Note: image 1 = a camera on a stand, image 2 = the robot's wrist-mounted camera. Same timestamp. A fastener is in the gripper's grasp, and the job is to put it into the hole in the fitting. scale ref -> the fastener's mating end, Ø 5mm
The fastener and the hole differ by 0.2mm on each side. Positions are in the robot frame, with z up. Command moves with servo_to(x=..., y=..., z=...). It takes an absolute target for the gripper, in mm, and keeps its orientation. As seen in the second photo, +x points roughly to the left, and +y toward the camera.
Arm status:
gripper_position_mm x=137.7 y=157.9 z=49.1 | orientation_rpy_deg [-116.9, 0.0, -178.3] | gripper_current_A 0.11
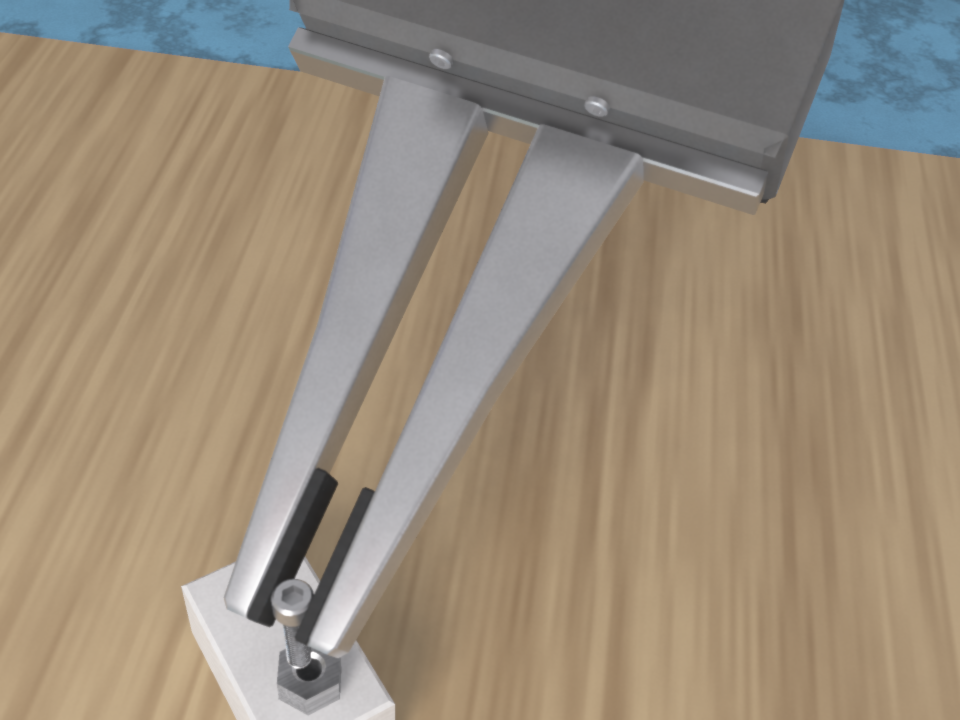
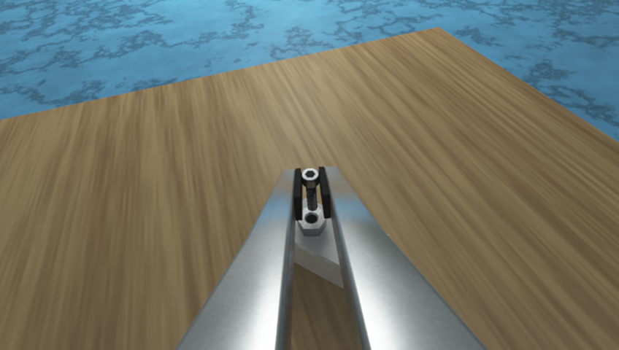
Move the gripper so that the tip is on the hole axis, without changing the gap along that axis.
servo_to(x=138.5, y=159.6, z=49.1)
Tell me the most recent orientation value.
[-116.9, 0.0, -178.3]
